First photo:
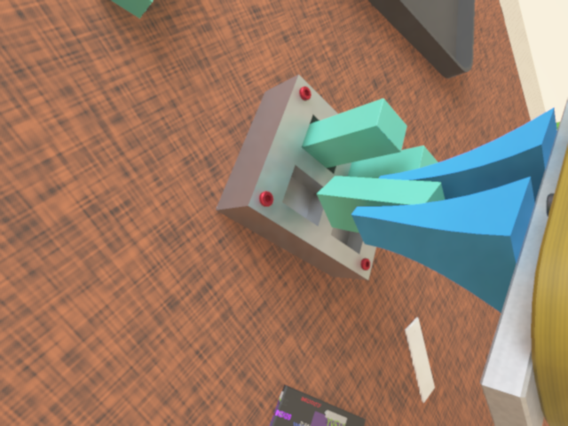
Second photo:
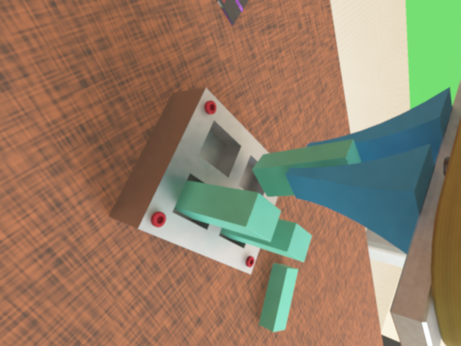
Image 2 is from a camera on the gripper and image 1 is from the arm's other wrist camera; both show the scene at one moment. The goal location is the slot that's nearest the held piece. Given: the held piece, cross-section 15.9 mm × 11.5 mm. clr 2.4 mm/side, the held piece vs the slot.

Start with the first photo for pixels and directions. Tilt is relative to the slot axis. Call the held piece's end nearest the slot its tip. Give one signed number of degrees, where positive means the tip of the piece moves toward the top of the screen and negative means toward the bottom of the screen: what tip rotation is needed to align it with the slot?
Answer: -11
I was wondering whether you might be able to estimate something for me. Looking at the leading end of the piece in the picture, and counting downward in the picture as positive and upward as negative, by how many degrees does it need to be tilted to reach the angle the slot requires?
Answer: +11°
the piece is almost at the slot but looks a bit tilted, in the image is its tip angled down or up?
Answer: its tip is angled up.
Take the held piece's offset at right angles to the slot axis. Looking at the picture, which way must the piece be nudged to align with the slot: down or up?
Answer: Up
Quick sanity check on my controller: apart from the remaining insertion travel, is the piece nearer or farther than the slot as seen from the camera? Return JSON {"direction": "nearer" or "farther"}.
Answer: {"direction": "farther"}
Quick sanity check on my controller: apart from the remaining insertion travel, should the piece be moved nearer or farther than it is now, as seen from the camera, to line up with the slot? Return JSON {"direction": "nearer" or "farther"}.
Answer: {"direction": "nearer"}
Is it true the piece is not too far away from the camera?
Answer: No
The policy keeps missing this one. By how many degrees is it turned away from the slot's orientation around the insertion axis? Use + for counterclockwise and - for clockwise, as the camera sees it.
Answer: -25°
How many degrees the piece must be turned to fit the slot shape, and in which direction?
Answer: 25° counterclockwise
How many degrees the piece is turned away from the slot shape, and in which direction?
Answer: 25° clockwise
